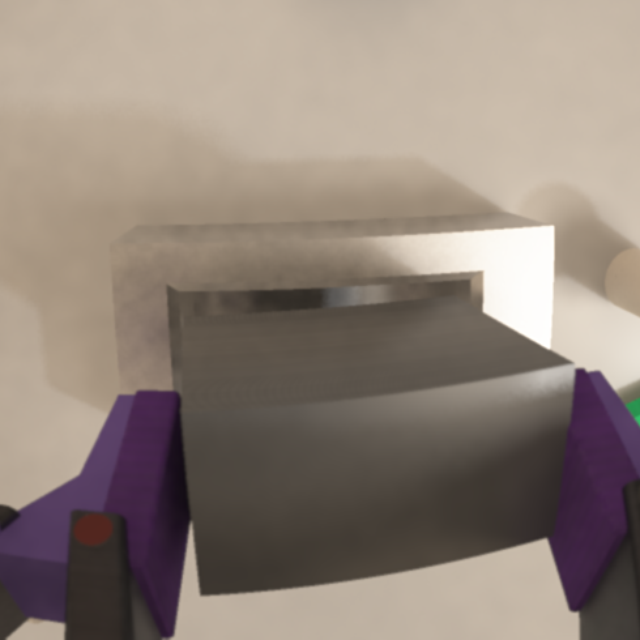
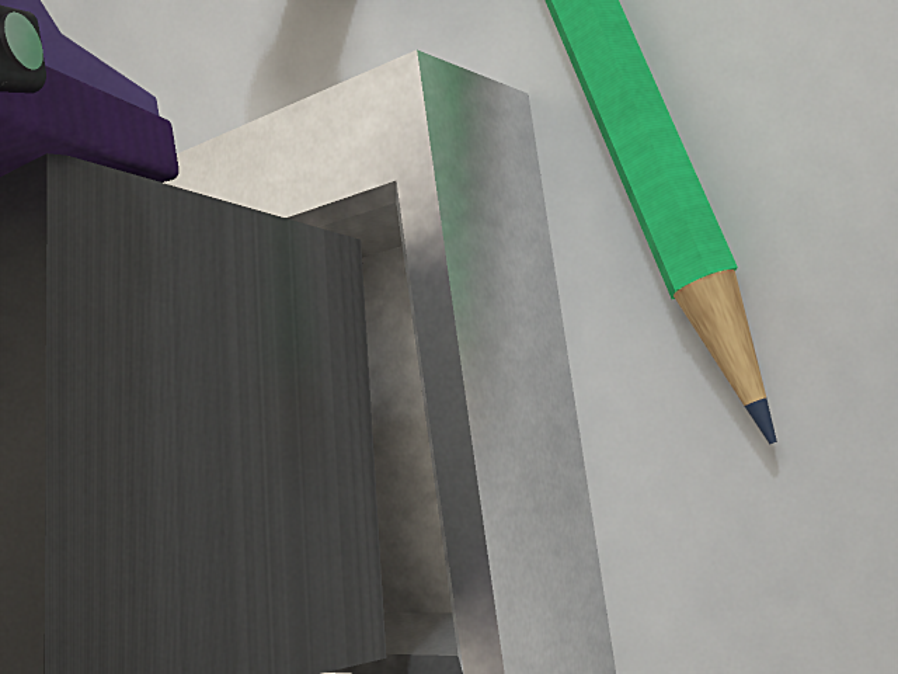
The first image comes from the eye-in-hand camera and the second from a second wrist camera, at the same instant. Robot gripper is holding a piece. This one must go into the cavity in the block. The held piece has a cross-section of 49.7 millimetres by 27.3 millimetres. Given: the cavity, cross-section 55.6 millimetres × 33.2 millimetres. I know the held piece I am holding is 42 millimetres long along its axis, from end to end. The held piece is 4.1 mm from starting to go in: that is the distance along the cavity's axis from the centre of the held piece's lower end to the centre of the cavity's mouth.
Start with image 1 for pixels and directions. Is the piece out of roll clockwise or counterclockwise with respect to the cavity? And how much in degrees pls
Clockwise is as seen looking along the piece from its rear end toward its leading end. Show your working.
Across its leading end, its midline runs from x=188, y=388 to x=452, y=363
Matched to the cavity, that would run from x=188, y=387 to x=452, y=364
So it's rolled about 0°
Answer: 0°
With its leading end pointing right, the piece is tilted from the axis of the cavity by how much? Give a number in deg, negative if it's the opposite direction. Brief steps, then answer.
Leading end at x=325, y=378
30 mm back along its center line: x=368, y=450
If it were straight, that would be at x=344, y=453
The difference has a component of 24.2 px right
At about 7.19 px/mm, that's 24.2 / 7.19 = 3.4 mm
Its rear end leans asin(3.4 / 30) = 7° that way, so its leading end points left
Answer: -7
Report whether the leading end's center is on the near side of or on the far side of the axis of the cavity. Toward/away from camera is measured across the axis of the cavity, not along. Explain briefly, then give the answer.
Image 1: leading end at x=325, y=378, cavity at x=330, y=374
Image 2: leading end at x=292, y=452, cavity at x=316, y=439
Let g be the gap along the axis, d the offset away from image 1's camera, and s the offset to the right in image 1
s ≈ -1.0 mm
In image 1 it looks 0.6 mm out along the axis: 0.36 g + 0.93 d + 0.01 s = 0.6
In image 2 it looks 3.3 mm out along the axis: 0.69 g - 0.7 d + 0.17 s = 3.3
Solving: g = 4.1 mm, d = -0.9 mm
Answer: Near side
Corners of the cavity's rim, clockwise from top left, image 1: x=177, y=293, x=474, y=281, x=467, y=438, x=188, y=454
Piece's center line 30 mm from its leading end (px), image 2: x=79, y=447
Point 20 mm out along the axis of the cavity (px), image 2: x=194, y=455
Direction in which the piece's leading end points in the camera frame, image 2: [0.60, 0.11, 0.80]
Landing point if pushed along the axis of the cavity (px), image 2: x=314, y=449
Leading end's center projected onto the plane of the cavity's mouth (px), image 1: x=323, y=371
